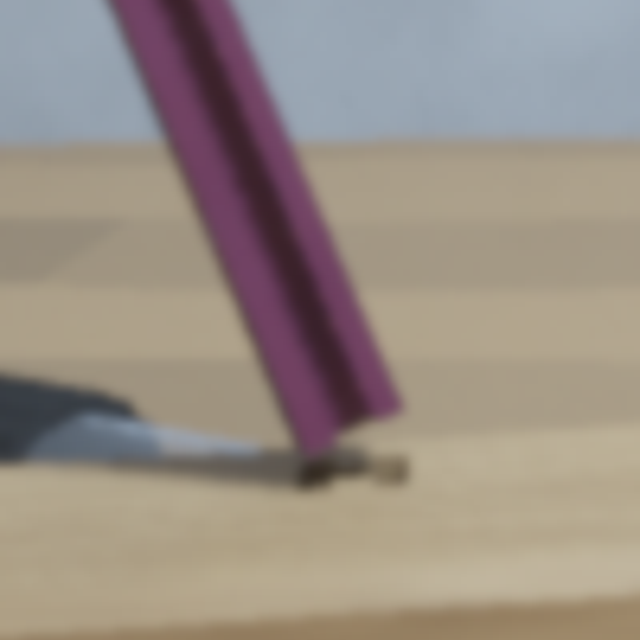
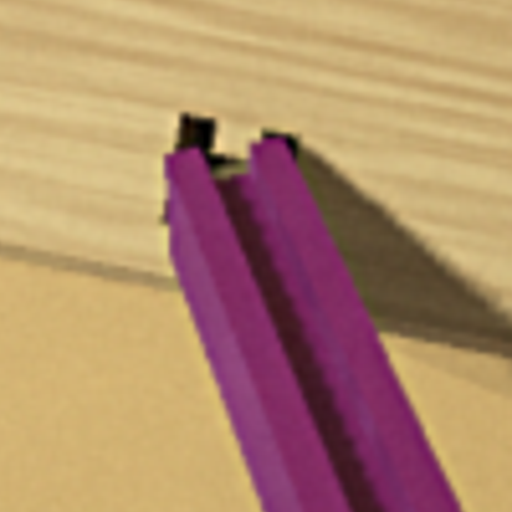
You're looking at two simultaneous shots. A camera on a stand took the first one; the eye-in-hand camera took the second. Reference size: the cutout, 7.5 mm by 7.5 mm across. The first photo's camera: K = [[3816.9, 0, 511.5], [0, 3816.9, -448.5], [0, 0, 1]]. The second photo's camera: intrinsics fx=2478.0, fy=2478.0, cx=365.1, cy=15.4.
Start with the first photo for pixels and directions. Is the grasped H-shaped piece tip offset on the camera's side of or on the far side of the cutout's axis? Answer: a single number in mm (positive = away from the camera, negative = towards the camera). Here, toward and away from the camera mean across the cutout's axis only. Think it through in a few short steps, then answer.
The first photo: tip at (349, 428), cutout at (353, 472)
The second photo: tip at (225, 197), cutout at (230, 180)
Let g be the gap along the axis, d the offset away from the first photo's camera, and s the offset to the right in the first photo
s ≈ -0.1 mm
In the first photo it looks 2.9 mm out along the axis: 0.96 g + 0.28 d = 2.9
In the second photo it looks 1.1 mm out along the axis: 0.37 g + 0.92 d + 0.15 s = 1.1
Solving: g = 3.0 mm, d = 0.0 mm
Answer: 0.0
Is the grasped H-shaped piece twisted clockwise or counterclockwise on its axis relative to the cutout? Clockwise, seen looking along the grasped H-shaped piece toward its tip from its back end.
Counterclockwise
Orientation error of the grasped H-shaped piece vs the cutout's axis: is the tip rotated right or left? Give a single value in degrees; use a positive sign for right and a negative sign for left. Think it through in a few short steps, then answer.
Tip at (349, 428)
20 mm back along its center line: (234, 156)
If it were straight, that would be at (329, 137)
The difference has a component of 96.8 px left
At about 14.78 px/mm, that's 96.8 / 14.78 = 6.5 mm
Its back end leans asin(6.5 / 20) = 19° that way, so its tip points right
Answer: 19
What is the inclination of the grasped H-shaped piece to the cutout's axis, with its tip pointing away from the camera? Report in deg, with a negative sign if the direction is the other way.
-7
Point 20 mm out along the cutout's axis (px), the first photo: (333, 180)
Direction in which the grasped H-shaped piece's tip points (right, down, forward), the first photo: [0.39, 0.92, -0.05]
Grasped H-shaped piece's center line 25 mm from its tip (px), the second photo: (325, 433)
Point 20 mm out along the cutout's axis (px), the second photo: (189, 310)
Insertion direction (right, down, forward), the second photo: [0.06, -0.29, 0.96]
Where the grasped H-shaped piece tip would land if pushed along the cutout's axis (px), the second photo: (231, 179)
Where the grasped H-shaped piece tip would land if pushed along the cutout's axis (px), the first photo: (352, 472)
